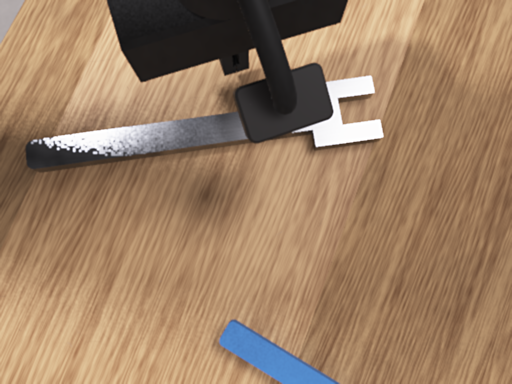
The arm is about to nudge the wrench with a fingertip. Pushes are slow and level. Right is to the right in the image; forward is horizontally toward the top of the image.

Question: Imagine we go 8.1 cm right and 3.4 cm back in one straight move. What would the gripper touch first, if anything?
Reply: Nothing
